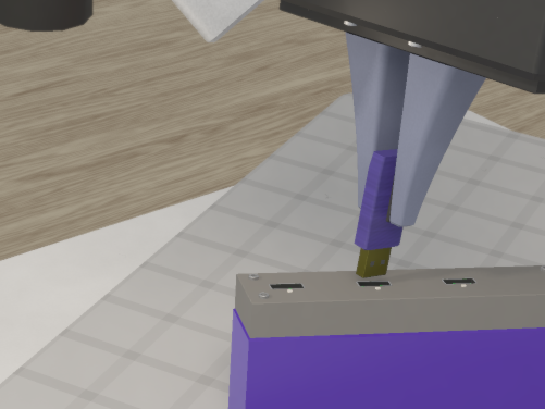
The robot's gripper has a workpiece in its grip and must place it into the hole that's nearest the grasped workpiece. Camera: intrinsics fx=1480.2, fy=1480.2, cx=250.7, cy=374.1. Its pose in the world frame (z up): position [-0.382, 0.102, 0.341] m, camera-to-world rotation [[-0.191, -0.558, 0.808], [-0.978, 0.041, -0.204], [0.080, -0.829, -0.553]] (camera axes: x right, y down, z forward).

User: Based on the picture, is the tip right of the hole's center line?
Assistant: No
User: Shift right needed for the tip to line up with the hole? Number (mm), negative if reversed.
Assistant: +1.5
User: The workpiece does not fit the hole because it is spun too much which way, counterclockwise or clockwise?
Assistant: counterclockwise
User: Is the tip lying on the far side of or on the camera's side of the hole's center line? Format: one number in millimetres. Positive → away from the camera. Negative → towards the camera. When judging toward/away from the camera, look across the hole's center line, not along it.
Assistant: -0.4
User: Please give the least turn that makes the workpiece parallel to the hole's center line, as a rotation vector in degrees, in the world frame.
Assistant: [-5, 2, 1]
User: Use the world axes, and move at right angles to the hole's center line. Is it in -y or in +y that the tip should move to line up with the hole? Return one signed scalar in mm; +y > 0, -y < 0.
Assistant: -1.6
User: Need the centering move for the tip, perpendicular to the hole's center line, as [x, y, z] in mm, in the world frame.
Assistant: [0.0, -1.6, 0.0]
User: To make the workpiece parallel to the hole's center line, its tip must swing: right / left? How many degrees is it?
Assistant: Right, 6 degrees
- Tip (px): [370, 274]
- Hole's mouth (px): [374, 283]
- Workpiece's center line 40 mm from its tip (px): [390, 174]
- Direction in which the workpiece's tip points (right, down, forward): [-0.15, 0.89, 0.43]
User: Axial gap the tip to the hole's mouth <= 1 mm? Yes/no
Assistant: No
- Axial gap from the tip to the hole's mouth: 3.8 mm
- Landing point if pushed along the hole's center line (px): [370, 283]
